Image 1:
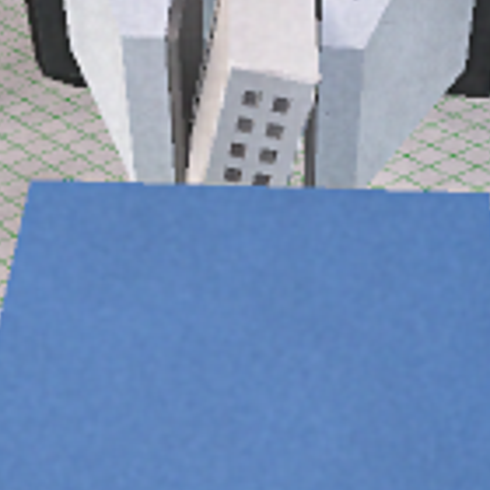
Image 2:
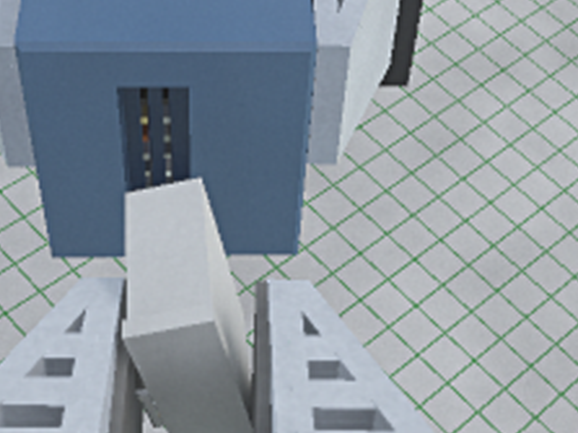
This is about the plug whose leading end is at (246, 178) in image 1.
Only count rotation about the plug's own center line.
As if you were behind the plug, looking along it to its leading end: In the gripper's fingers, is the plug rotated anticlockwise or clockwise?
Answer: Anticlockwise
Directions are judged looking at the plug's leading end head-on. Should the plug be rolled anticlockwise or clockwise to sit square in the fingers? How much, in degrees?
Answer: Anticlockwise, 13 deg
